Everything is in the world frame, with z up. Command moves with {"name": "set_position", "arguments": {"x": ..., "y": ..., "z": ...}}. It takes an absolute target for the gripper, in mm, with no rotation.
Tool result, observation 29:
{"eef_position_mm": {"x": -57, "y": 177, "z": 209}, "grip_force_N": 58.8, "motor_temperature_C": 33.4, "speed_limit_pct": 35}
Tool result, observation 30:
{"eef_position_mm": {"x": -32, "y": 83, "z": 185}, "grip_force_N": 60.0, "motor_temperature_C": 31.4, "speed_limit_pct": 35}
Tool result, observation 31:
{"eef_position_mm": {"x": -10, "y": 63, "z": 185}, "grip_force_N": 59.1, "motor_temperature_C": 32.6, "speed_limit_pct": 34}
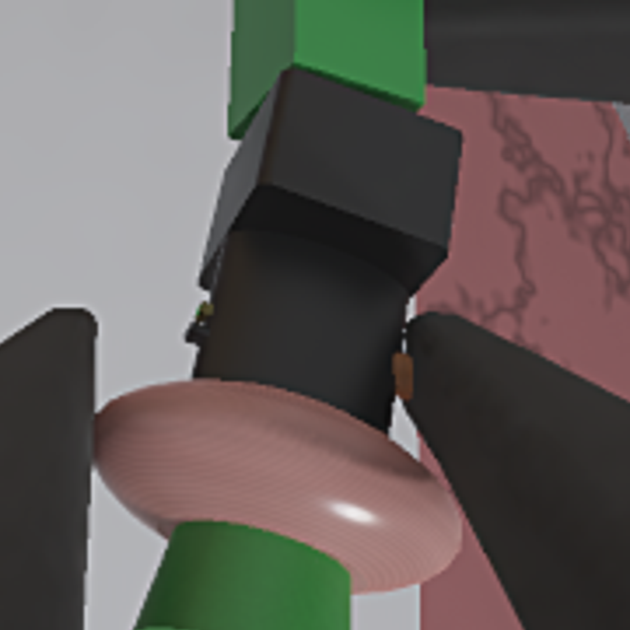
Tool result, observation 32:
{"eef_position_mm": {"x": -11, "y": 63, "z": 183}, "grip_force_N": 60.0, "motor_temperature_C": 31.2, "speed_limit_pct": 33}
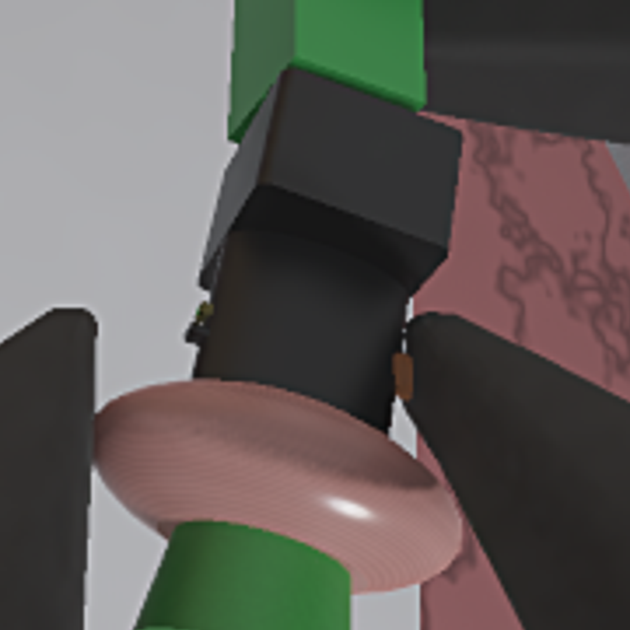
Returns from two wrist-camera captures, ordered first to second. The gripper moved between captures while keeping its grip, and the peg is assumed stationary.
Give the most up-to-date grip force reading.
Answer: 60.0 N
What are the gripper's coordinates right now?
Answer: {"x": -11, "y": 63, "z": 183}
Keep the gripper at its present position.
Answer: {"name": "set_position", "arguments": {"x": -11, "y": 63, "z": 183}}
